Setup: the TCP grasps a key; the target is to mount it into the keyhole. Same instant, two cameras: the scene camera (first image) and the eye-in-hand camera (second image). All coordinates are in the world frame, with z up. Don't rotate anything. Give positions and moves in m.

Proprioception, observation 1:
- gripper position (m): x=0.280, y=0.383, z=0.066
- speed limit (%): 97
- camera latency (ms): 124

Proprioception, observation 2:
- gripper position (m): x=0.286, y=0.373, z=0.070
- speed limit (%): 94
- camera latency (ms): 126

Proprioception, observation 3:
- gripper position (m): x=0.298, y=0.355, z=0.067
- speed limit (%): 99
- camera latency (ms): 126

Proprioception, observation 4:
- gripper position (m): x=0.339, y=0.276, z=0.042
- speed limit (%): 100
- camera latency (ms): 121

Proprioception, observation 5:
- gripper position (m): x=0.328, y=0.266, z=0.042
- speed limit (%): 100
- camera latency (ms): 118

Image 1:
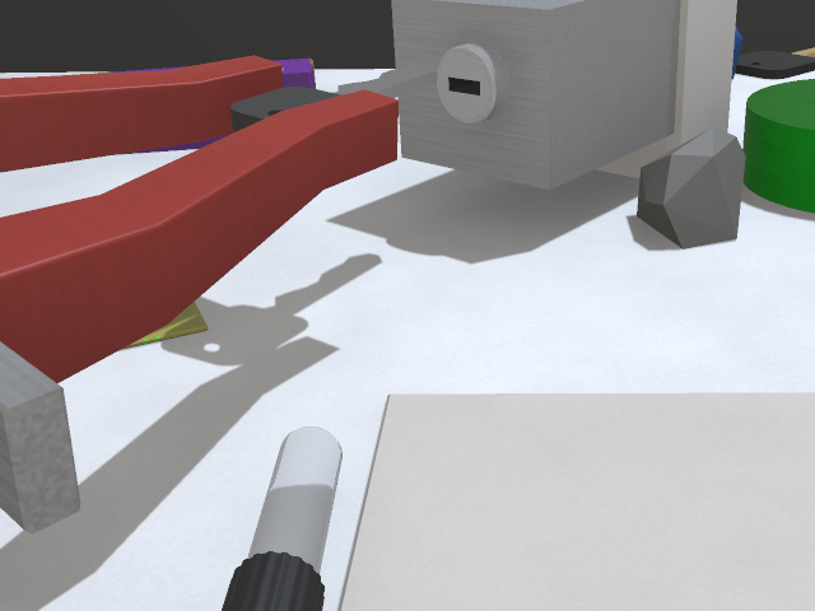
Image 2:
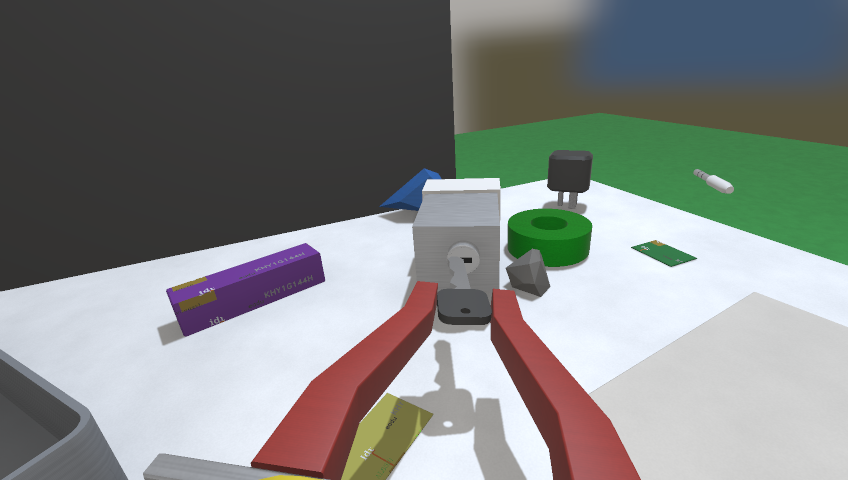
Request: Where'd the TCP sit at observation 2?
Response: x=0.286, y=0.373, z=0.070
